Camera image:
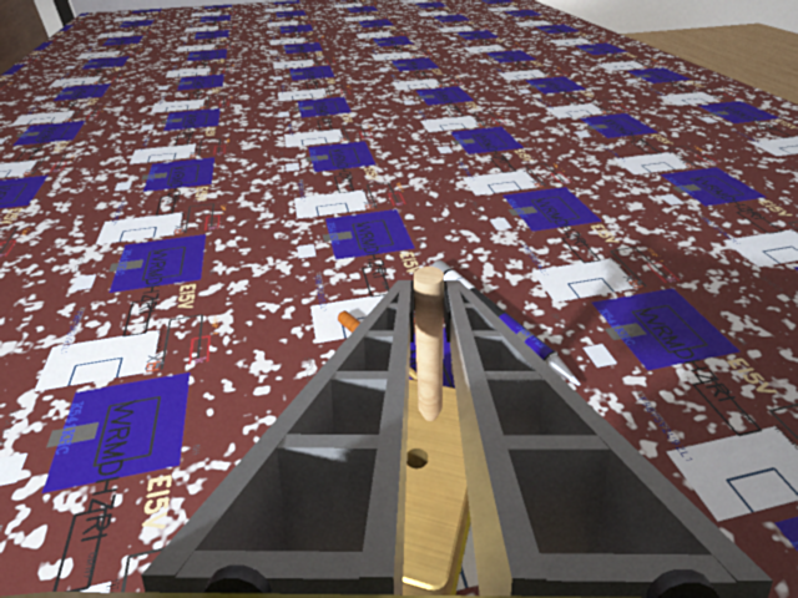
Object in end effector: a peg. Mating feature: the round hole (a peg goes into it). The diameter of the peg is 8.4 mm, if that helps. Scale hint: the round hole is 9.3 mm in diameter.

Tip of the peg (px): (430, 415)
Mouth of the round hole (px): (416, 458)
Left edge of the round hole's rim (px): (404, 458)
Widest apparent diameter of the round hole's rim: 24 px
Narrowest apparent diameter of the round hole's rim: 20 px
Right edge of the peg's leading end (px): (437, 415)
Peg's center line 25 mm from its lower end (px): (429, 367)
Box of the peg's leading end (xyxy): [423, 410, 437, 421]
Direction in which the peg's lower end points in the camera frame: [0.04, 0.76, 0.64]
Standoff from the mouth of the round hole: 2.6 cm
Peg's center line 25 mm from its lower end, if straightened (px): (431, 366)
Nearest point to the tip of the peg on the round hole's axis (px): (416, 415)
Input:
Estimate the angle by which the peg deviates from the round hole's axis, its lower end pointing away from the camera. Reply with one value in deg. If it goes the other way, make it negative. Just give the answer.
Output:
+1
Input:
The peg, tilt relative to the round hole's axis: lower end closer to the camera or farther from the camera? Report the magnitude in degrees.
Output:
1° farther
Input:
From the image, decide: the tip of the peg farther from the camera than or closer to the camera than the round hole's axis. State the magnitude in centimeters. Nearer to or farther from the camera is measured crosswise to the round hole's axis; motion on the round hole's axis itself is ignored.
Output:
0.0 cm
